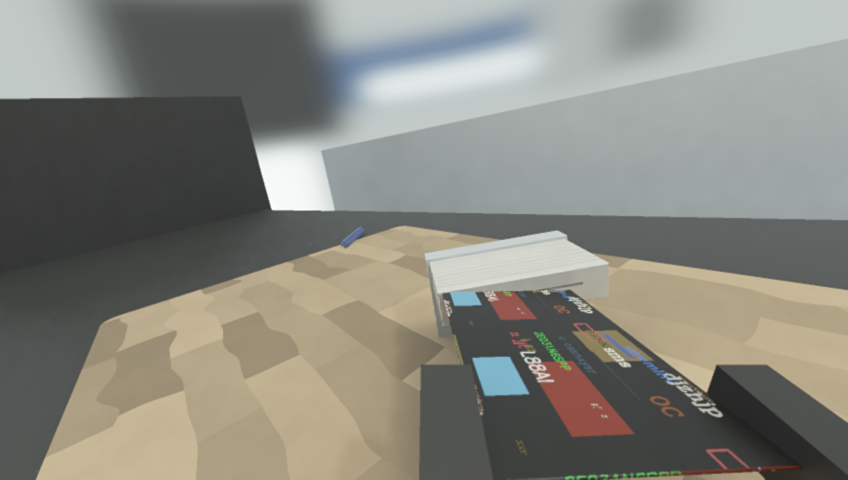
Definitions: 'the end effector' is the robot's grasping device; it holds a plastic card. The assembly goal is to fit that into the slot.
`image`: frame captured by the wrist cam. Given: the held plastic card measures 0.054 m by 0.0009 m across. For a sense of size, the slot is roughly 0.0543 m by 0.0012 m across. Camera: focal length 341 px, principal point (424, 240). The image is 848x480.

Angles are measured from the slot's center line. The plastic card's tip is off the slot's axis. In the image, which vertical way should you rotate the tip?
Up
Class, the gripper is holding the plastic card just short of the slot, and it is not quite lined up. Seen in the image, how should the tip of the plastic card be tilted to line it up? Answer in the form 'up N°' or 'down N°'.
up 2°
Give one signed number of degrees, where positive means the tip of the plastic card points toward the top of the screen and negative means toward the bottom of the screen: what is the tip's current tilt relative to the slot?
-2
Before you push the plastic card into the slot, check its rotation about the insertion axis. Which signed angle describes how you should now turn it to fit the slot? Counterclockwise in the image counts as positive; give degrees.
+9°
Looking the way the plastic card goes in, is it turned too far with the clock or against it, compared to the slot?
With it
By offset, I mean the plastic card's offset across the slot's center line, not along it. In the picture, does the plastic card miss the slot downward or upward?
It misses upward in the picture.
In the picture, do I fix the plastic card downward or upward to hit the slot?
Fix it downward in the picture.
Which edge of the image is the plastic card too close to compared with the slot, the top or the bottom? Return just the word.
top
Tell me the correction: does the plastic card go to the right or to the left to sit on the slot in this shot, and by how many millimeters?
To the right, 7.0 millimeters
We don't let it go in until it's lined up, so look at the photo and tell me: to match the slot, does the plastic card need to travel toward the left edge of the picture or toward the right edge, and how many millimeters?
Toward the right edge, 7.0 mm
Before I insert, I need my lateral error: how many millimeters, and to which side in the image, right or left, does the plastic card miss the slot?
7.0 mm, left
